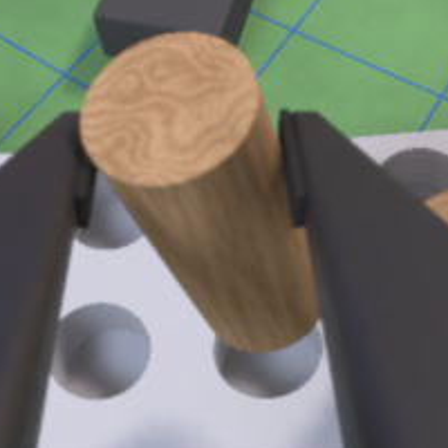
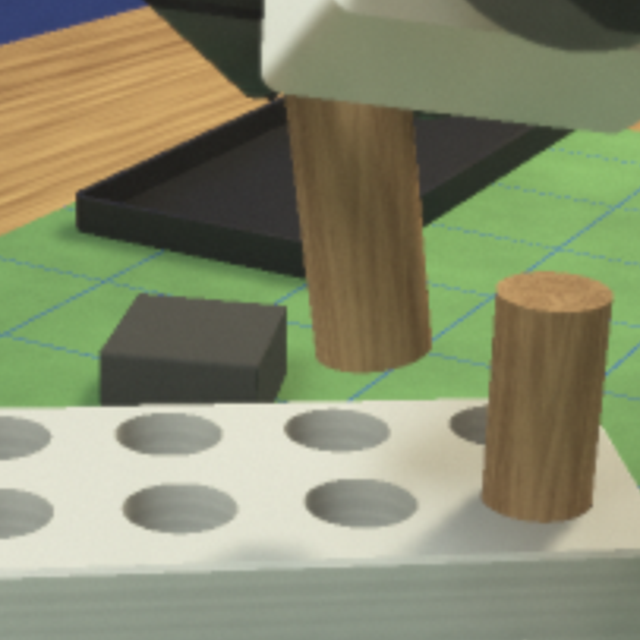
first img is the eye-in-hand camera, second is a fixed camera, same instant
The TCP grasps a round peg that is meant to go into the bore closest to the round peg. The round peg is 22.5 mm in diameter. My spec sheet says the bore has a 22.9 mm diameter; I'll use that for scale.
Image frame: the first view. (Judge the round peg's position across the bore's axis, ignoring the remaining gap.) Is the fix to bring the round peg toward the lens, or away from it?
Away from the lens, 2 mm.

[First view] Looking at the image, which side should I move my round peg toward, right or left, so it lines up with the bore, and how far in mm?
Left, 1 mm

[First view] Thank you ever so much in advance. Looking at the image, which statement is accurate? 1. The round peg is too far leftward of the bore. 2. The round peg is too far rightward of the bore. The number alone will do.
2

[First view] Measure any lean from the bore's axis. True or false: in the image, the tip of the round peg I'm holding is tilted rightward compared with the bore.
True
